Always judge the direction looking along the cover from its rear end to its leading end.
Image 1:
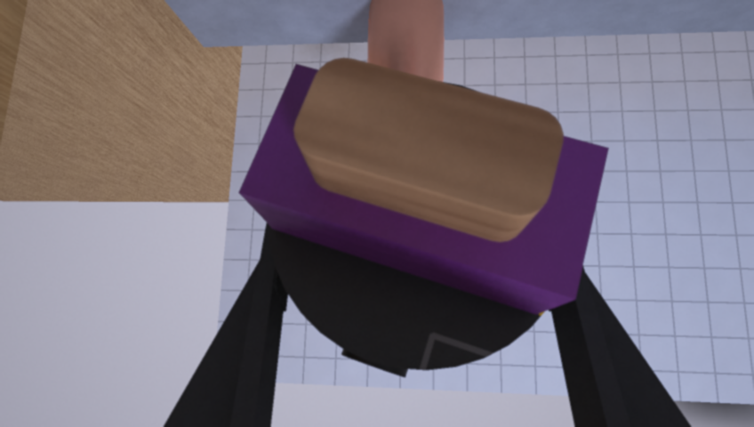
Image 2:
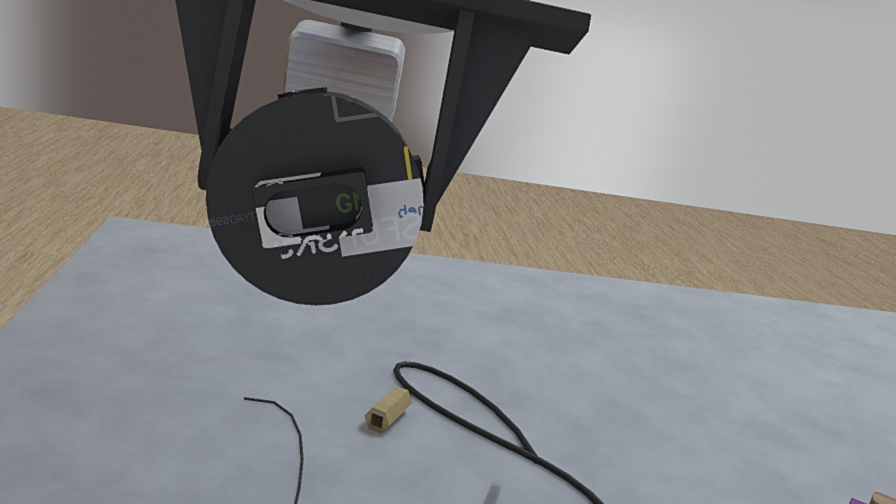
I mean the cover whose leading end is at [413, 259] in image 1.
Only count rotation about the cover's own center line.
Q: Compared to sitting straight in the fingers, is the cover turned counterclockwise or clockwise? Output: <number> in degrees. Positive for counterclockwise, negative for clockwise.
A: -18.8

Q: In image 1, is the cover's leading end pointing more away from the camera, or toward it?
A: Away

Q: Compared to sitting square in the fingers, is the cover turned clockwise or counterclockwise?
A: Clockwise
